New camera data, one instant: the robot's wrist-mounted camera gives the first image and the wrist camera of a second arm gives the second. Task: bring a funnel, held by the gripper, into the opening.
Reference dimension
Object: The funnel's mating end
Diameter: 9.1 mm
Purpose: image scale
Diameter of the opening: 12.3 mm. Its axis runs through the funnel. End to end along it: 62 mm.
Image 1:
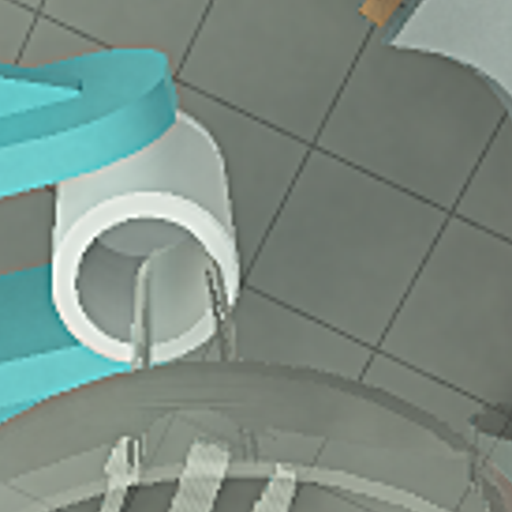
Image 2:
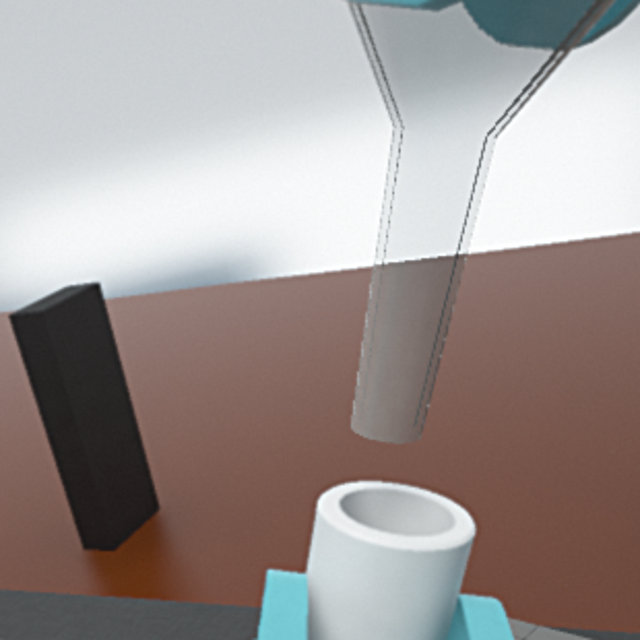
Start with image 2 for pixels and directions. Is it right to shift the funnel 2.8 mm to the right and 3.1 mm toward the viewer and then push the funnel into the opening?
Yes. It's already straight, so go ahead.
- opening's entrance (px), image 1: [145, 282]
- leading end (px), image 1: [179, 284]
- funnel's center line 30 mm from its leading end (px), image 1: [193, 473]
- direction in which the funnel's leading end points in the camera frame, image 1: [0.08, -0.55, 0.83]
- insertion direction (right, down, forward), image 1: [0.08, -0.55, 0.83]
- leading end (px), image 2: [385, 430]
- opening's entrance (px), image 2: [396, 511]
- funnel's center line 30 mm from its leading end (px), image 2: [450, 101]
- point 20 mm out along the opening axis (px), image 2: [438, 315]
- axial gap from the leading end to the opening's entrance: 7.3 mm
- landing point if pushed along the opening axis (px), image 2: [373, 495]
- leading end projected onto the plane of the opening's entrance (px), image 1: [176, 248]
